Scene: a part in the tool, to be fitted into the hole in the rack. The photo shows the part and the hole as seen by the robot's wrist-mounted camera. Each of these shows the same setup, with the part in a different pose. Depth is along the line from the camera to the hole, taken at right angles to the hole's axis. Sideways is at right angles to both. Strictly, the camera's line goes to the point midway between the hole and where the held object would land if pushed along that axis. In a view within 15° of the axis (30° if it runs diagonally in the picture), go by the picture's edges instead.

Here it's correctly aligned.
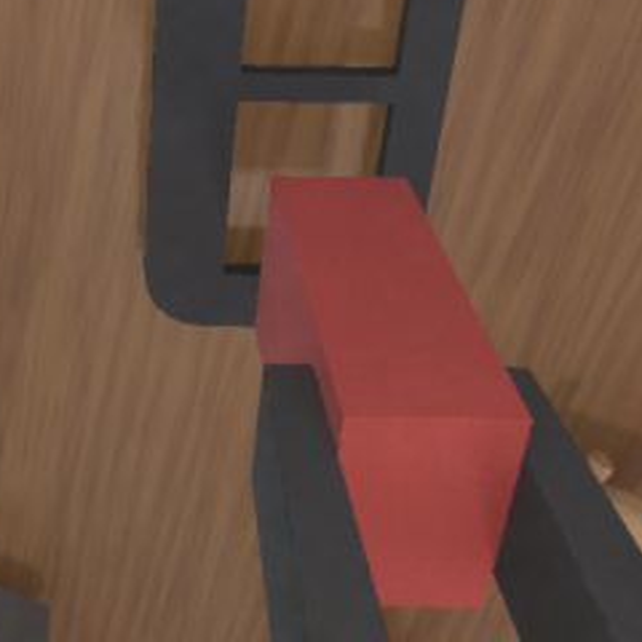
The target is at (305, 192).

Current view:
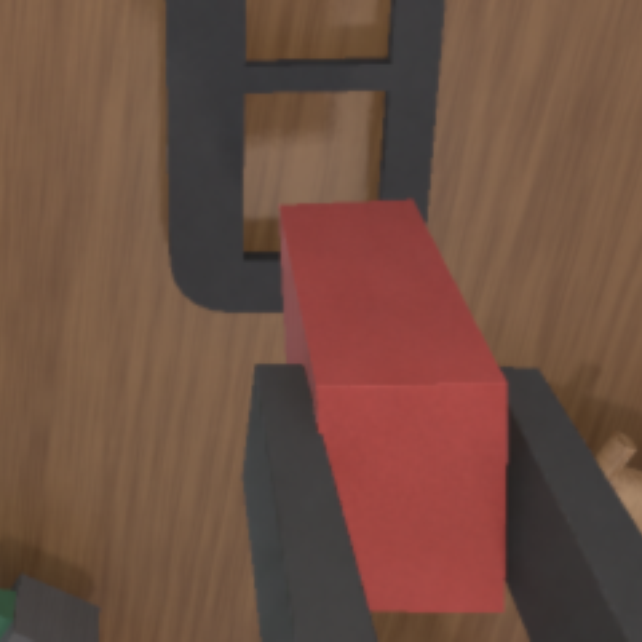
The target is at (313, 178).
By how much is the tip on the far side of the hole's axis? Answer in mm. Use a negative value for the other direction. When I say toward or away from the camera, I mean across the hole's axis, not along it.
2.3
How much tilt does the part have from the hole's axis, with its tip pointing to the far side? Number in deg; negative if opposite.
6

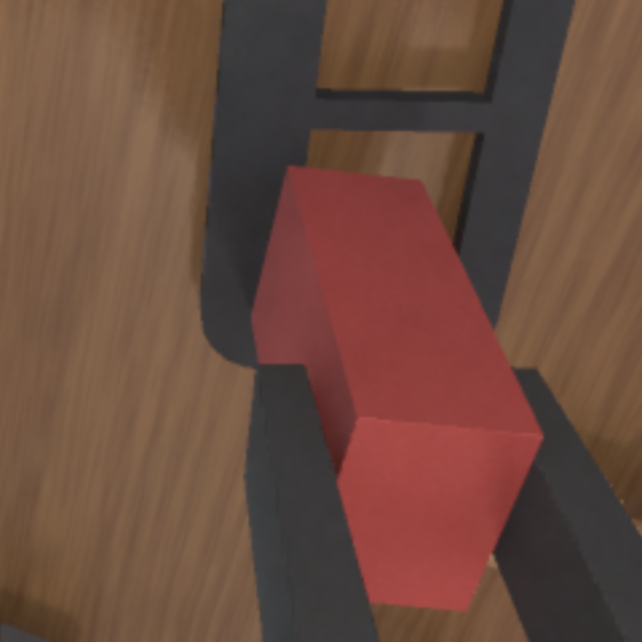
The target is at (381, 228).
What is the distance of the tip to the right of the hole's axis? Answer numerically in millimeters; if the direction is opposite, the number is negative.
-8.4
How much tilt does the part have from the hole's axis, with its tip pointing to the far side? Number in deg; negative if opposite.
-1

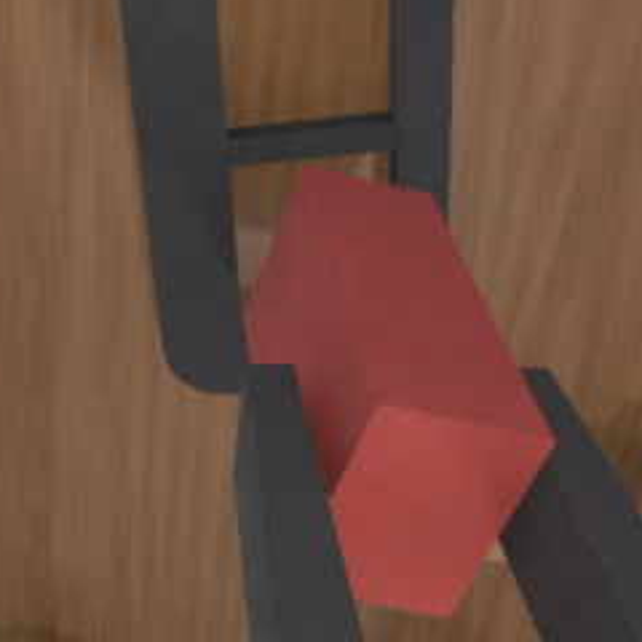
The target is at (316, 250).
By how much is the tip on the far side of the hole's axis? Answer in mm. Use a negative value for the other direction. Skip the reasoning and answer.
-3.4
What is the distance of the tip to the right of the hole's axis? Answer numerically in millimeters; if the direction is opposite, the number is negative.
2.3

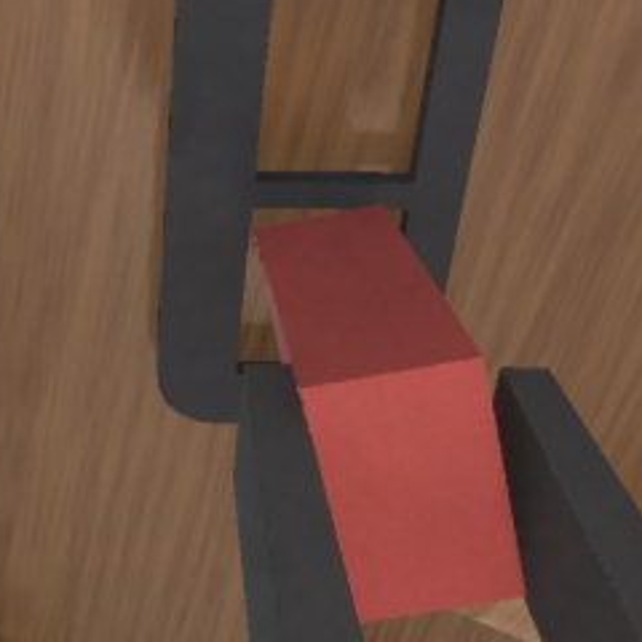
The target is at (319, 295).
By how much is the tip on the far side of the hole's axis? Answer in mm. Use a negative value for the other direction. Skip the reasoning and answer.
-6.8
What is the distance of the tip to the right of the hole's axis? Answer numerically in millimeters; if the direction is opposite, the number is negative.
2.0
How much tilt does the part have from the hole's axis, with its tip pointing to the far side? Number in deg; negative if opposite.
15

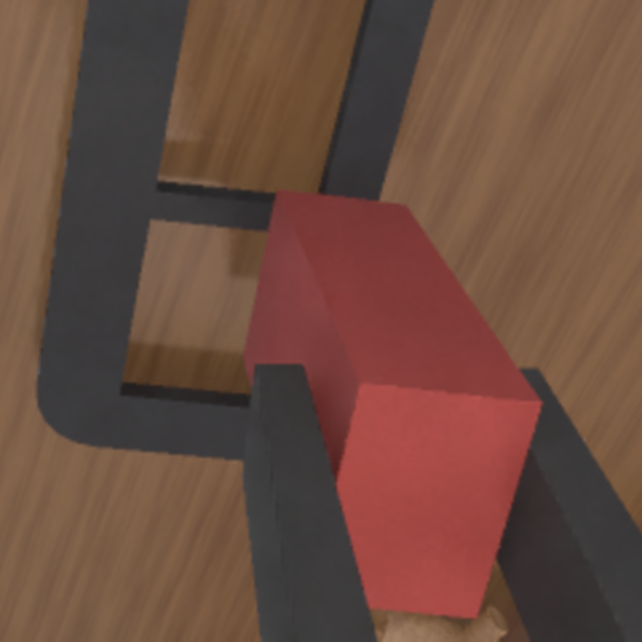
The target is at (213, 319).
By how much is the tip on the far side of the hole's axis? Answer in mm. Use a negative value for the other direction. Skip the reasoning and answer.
-4.2
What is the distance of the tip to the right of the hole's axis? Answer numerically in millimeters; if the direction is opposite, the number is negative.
18.7
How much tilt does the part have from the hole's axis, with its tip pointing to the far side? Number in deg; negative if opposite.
6
